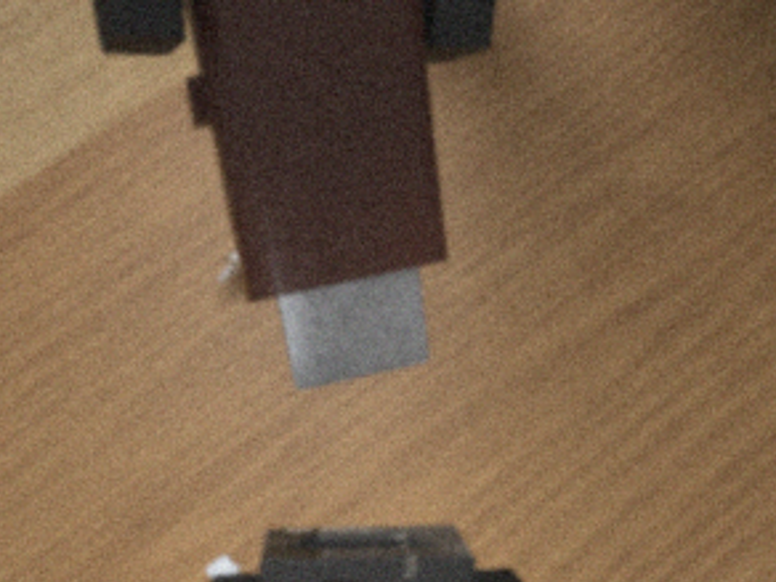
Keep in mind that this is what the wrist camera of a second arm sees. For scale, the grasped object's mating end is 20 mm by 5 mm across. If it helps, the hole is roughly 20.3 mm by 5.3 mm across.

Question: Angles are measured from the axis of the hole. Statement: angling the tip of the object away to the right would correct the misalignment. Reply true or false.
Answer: false
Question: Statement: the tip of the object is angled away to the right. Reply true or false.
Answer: true
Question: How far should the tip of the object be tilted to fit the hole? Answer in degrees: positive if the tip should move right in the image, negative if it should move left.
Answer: -10°
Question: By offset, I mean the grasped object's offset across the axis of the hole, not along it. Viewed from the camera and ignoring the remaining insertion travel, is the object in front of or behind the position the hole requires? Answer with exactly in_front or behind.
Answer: behind
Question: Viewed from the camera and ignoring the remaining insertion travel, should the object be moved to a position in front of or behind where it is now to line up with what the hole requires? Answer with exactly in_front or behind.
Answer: in_front
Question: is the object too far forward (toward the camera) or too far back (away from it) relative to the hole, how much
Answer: too far back, 3.4 mm
